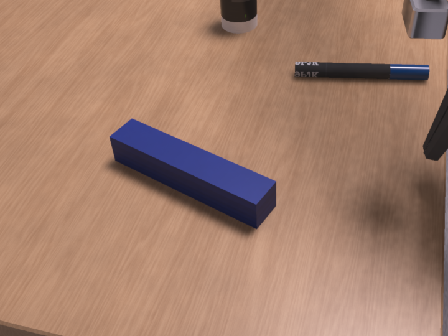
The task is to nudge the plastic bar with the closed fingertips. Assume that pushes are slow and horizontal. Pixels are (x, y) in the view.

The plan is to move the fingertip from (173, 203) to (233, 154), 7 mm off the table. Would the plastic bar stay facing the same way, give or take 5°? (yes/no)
no
